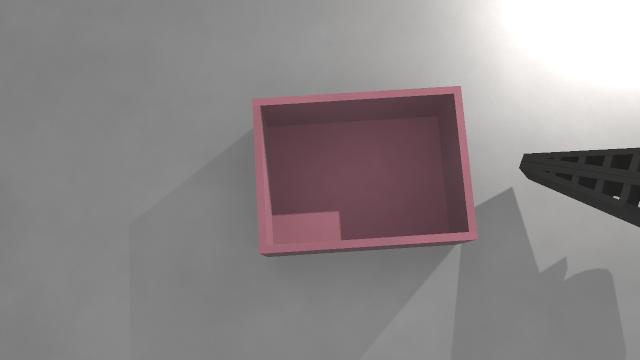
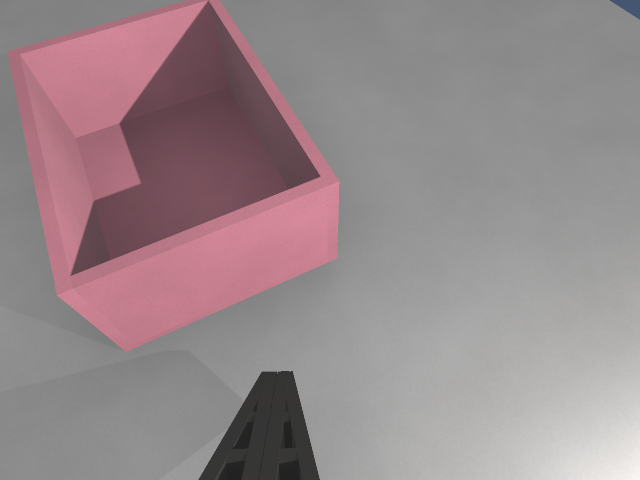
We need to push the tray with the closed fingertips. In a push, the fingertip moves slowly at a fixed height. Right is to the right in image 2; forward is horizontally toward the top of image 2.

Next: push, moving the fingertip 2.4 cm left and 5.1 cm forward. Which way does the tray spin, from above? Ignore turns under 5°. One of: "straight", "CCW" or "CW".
straight

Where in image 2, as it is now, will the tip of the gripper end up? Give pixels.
[216, 243]

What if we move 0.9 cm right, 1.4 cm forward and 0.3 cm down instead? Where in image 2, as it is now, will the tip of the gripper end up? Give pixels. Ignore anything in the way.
[312, 351]
